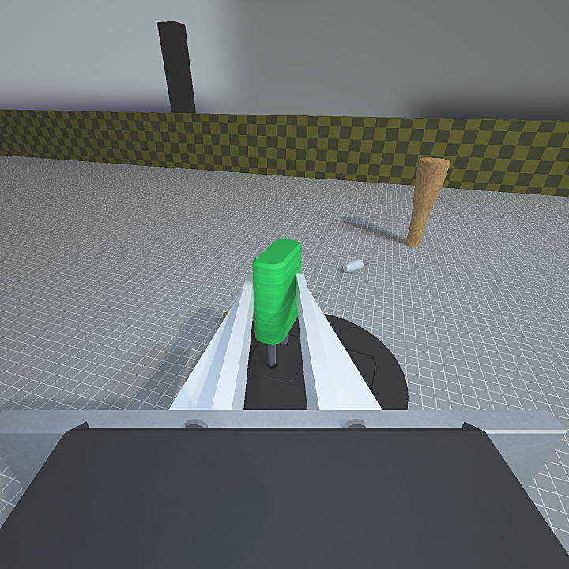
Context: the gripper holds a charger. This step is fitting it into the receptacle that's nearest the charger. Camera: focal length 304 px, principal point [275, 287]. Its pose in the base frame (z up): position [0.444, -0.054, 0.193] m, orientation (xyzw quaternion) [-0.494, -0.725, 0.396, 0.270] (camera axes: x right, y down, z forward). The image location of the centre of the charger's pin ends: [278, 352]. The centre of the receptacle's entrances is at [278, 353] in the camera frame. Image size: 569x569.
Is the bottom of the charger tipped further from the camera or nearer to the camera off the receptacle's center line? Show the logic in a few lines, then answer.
If it were straight, the charger would be seen about 45° from end-on
It's seen about 49° from end-on
Its tail end leans 49 - 45 = 4° further from the camera, so its bottom points nearer to the camera
So: nearer
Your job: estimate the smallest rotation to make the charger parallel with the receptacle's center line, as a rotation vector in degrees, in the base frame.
[-1, 4, 0]
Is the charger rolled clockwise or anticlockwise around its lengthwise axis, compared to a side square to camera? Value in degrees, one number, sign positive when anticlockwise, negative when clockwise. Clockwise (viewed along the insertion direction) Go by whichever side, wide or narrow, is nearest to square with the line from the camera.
-21
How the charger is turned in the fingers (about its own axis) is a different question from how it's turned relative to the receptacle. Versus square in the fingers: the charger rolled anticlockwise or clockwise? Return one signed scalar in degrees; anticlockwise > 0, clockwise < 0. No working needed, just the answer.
-21
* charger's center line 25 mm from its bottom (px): [278, 315]
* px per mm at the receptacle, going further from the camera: 1.3
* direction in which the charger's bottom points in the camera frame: [0.00, 0.88, 0.48]
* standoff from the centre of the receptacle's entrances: 1.1 mm
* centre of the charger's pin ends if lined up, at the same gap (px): [278, 352]
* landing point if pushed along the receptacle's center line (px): [278, 353]
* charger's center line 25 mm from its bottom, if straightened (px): [278, 317]
